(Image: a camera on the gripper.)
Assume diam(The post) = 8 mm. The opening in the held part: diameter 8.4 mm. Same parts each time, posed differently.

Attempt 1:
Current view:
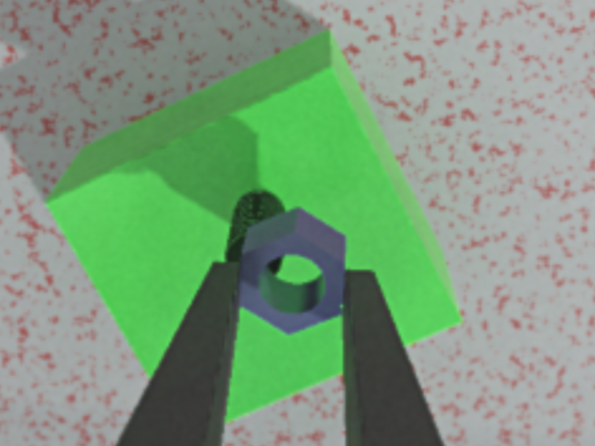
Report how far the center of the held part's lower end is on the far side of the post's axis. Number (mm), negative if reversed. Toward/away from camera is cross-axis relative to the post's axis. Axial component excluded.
-1.6
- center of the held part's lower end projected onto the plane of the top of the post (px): [296, 252]

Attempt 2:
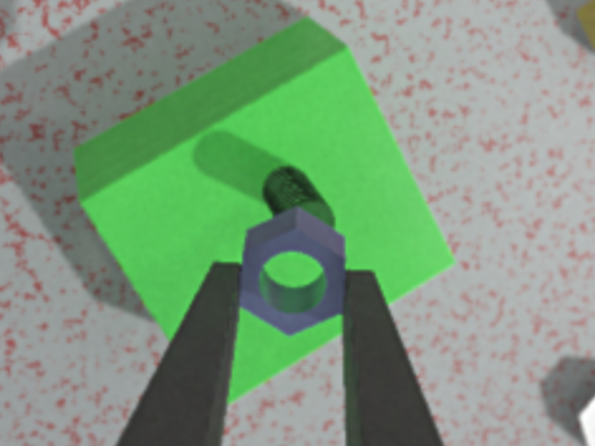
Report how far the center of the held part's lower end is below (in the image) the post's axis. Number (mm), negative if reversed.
-1.5
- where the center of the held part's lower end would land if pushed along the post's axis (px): [272, 220]

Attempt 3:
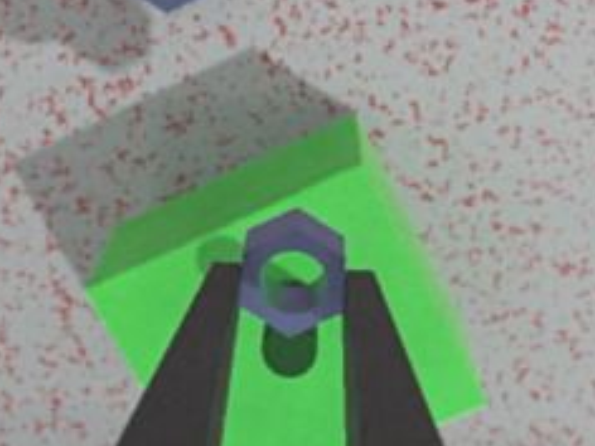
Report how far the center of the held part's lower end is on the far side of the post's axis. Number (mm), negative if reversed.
-15.9
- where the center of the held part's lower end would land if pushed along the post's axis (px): [294, 247]

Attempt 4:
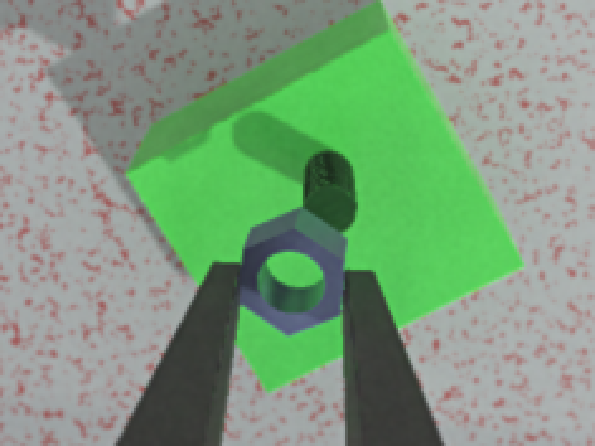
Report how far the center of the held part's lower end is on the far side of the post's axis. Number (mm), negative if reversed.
2.0
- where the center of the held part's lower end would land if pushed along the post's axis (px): [299, 224]

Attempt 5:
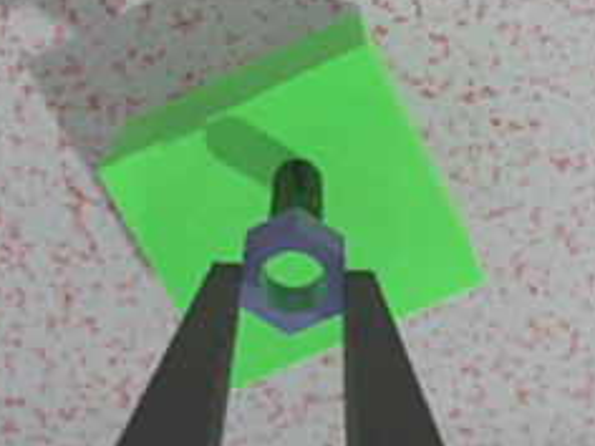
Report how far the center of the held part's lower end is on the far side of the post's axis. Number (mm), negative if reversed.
0.0
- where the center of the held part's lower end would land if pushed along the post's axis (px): [295, 219]

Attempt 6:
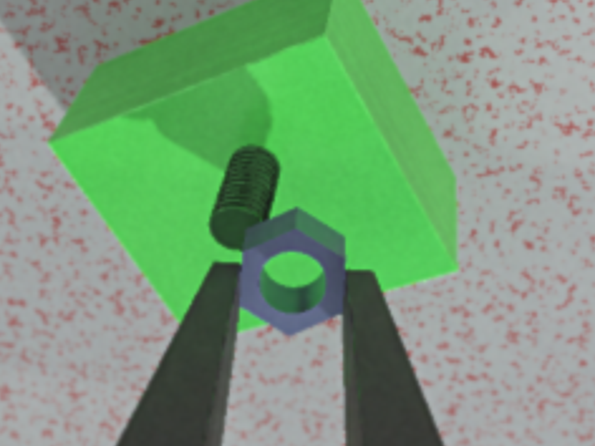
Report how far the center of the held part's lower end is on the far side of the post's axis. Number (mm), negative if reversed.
0.2
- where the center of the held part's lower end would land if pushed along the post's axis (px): [296, 246]

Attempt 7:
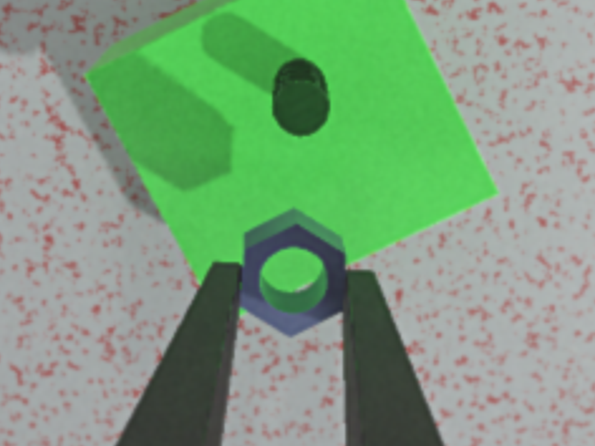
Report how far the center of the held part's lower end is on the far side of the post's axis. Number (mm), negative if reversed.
19.2
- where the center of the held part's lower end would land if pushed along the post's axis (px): [290, 245]
